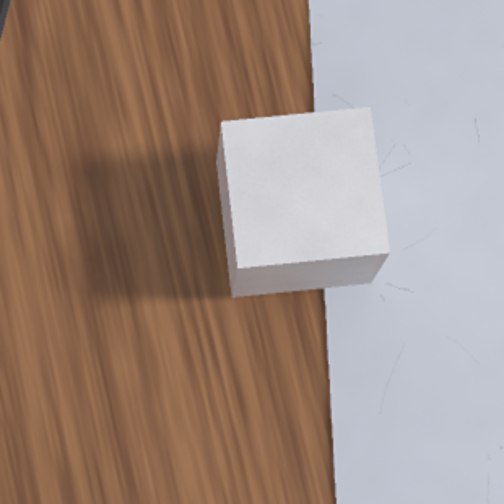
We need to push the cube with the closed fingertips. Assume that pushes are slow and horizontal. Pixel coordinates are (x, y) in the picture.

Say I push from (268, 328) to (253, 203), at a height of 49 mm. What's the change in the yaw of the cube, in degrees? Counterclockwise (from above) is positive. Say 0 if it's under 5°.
-30
